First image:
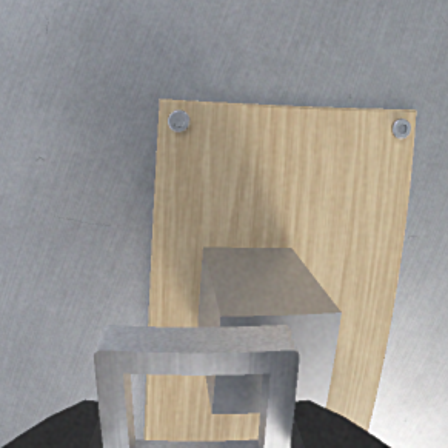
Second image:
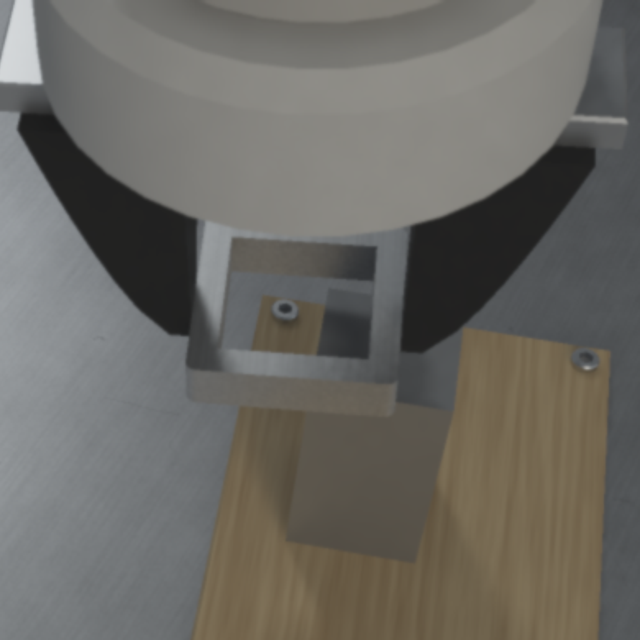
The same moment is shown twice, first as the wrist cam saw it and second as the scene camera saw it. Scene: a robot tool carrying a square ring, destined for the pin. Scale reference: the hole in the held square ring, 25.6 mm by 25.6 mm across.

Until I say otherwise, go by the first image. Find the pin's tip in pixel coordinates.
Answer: [276, 366]
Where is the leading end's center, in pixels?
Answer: [196, 397]
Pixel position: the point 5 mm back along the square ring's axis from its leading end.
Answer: [196, 412]
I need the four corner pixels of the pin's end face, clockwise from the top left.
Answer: [220, 316], [341, 312], [325, 408], [211, 414]
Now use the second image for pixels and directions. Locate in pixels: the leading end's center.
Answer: [296, 330]
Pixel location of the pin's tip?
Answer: [389, 348]
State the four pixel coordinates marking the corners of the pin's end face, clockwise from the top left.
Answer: [328, 287], [465, 309], [453, 411], [310, 387]
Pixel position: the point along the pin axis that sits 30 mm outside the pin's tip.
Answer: [414, 225]
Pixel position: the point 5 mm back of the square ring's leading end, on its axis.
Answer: [297, 312]
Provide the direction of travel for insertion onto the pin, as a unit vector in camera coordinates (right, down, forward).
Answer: [-0.04, 0.63, 0.77]
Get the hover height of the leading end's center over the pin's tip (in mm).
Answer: 5
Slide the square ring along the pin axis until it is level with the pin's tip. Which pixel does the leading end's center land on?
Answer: [294, 350]
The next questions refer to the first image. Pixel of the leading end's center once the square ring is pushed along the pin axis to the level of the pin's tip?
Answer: [195, 384]
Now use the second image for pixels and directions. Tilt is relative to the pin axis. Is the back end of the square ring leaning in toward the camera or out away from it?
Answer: toward
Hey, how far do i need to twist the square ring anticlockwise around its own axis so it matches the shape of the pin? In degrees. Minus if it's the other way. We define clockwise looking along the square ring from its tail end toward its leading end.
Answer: -4
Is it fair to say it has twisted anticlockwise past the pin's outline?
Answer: Yes
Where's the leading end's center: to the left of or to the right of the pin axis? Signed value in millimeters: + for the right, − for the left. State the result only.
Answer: -17
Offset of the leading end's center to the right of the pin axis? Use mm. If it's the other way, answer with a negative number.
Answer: -17
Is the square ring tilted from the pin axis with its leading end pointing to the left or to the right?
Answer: right
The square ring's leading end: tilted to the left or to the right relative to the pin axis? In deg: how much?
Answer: 4° right
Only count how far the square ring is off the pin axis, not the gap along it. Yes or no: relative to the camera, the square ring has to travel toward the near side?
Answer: No
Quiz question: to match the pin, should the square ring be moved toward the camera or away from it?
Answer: Away from it
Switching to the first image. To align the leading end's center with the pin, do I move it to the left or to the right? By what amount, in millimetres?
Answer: 17 mm right
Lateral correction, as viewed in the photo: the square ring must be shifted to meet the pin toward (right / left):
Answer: Right
